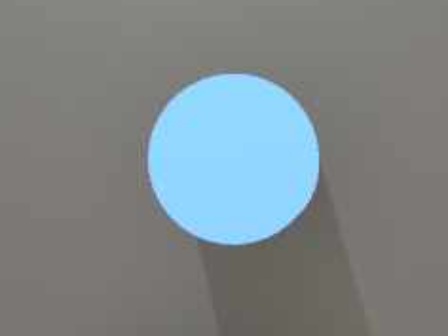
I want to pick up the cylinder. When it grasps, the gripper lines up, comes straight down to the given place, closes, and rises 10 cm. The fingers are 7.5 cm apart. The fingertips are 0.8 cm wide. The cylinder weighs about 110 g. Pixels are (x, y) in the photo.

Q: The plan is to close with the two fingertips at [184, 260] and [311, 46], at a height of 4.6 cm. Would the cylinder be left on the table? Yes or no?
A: No
